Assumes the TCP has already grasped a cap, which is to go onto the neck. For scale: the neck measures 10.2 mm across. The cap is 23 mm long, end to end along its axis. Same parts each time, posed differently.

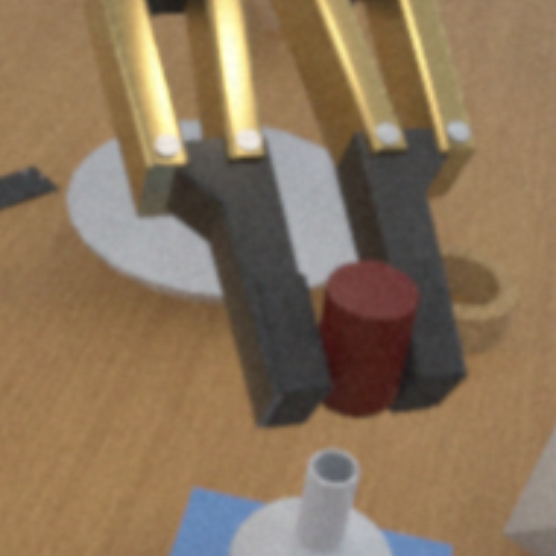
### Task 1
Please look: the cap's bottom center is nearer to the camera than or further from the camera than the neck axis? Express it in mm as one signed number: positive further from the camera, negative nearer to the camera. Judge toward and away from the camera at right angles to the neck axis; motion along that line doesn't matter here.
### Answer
0
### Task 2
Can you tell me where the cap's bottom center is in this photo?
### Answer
[352, 387]
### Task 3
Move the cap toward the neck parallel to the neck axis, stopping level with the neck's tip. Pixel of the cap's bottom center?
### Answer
[334, 467]
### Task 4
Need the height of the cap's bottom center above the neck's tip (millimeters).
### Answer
21

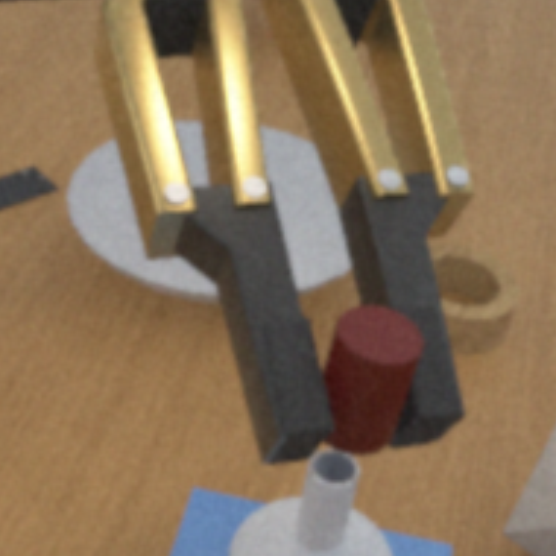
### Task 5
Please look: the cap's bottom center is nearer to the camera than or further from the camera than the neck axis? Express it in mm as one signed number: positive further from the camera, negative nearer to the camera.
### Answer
2
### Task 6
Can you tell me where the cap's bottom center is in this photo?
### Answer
[351, 425]
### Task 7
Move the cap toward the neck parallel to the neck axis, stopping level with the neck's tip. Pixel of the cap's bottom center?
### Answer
[343, 461]
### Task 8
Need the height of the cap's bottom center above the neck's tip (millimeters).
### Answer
10

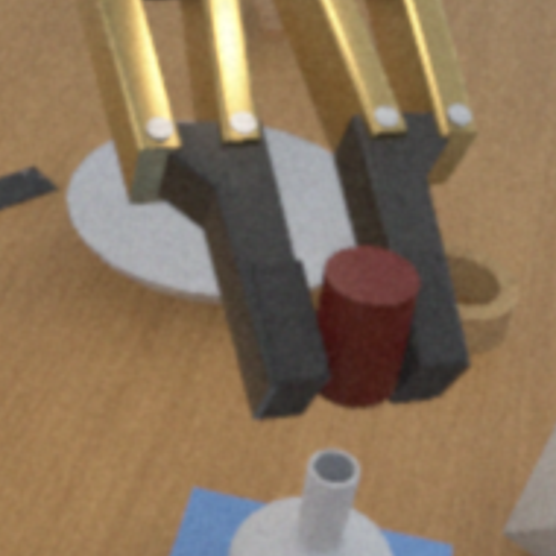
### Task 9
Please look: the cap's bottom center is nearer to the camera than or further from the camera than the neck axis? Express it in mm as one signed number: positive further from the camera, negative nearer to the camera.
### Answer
-4
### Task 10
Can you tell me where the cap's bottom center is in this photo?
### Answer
[350, 377]
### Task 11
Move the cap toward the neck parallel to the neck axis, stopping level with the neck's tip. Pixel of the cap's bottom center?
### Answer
[328, 481]
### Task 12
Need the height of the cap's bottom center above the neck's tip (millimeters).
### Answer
27

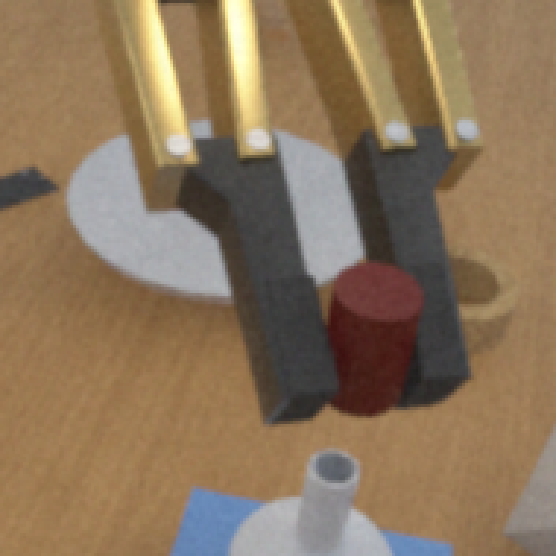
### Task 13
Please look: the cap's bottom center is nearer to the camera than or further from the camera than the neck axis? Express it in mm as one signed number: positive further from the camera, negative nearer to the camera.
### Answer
3
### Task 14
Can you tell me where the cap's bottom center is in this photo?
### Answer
[357, 387]
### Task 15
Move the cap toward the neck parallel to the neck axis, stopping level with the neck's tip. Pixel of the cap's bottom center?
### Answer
[341, 458]
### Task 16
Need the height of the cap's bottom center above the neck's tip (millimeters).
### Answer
19
